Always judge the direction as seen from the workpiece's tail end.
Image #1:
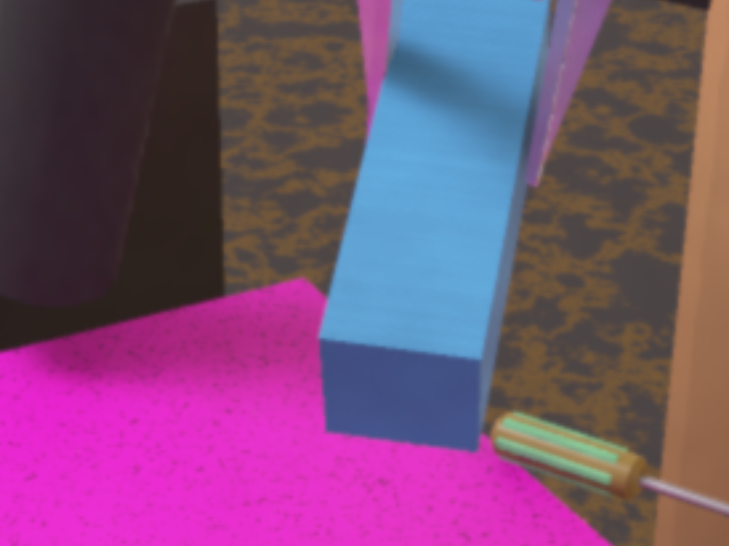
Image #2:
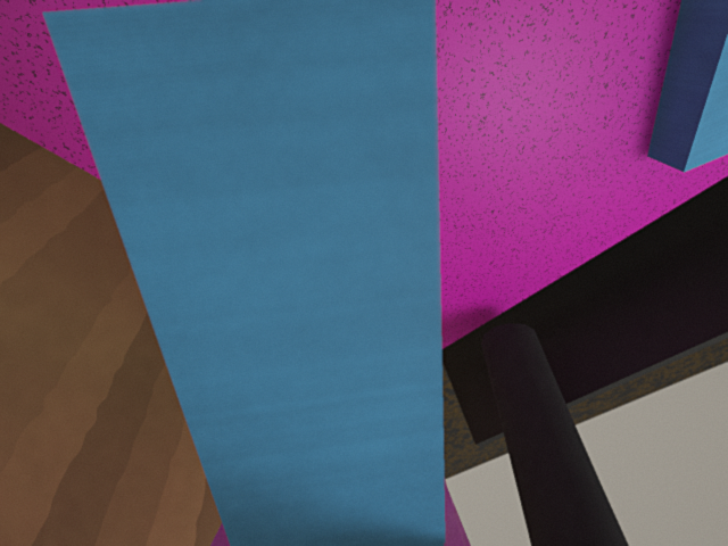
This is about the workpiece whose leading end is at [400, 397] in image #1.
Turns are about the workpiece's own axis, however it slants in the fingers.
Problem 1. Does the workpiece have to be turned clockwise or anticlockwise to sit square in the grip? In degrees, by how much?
Anticlockwise, 5°
